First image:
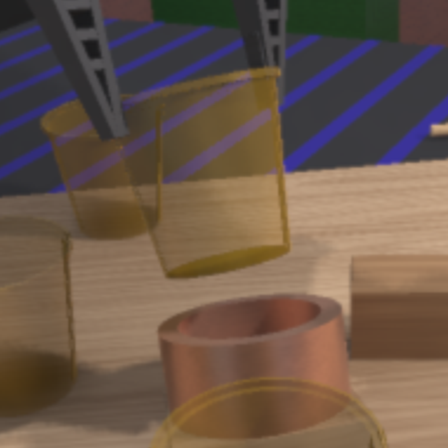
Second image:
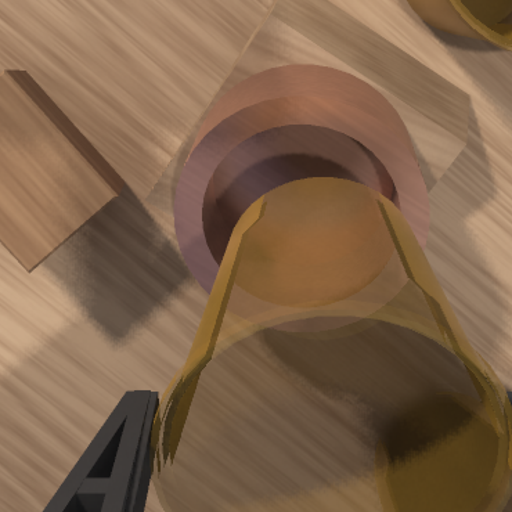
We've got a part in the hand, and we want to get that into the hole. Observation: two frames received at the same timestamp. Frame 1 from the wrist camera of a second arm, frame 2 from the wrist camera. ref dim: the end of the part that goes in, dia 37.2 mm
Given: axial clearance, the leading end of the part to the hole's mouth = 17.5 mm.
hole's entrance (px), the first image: (249, 317)
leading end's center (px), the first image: (228, 262)
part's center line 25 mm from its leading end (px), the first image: (208, 177)
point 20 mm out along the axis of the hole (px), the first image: (240, 251)
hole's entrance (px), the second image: (301, 218)
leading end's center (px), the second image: (322, 262)
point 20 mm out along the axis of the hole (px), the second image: (299, 262)
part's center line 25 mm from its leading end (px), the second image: (327, 345)
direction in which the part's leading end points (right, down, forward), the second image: [0.00, -0.36, 0.93]
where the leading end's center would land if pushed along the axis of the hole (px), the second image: (321, 223)
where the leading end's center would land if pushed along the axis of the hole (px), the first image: (236, 320)
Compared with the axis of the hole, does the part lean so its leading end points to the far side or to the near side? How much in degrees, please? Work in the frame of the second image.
6 deg to the near side
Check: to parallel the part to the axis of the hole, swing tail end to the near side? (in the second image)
yes
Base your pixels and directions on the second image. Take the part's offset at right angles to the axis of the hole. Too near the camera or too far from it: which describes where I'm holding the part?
Too far from it.
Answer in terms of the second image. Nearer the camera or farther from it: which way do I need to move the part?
Nearer the camera.
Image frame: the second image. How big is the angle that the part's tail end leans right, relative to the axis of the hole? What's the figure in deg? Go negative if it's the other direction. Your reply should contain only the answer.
2
